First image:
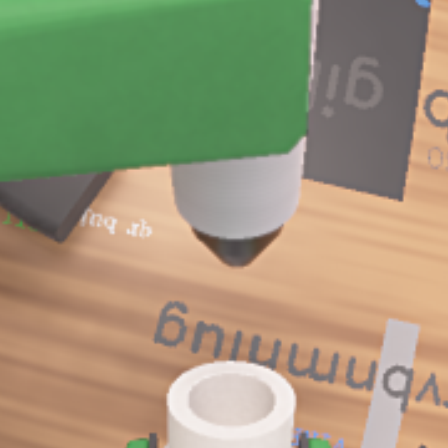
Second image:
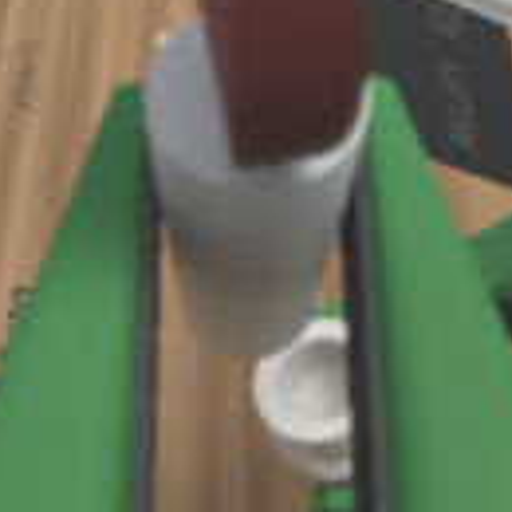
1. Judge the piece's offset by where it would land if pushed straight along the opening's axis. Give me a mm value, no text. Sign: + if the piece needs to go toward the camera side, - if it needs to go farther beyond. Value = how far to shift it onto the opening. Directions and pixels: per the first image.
3
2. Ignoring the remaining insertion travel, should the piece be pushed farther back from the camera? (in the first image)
No.
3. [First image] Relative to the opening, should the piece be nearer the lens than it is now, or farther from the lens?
Nearer
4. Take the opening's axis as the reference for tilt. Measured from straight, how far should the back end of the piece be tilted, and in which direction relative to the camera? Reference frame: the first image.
18°, away from the camera
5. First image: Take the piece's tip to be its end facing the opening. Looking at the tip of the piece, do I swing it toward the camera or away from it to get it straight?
Toward
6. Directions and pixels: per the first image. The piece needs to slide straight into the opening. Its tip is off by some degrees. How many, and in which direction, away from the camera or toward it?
18 degrees, away from the camera.
